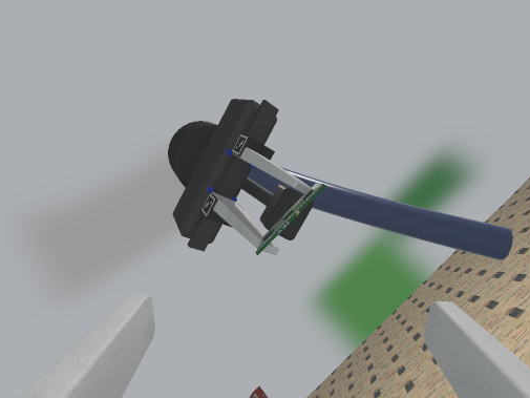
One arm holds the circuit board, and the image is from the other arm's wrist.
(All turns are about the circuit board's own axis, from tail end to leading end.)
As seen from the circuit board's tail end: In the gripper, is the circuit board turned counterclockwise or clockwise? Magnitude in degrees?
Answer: counterclockwise, 16°
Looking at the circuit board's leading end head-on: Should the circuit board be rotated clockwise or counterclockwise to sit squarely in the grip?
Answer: counterclockwise
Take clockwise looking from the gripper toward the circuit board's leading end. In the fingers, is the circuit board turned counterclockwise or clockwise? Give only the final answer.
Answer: counterclockwise
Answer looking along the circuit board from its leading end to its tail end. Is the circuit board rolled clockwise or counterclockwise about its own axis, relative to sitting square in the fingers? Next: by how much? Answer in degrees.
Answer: clockwise, 16°
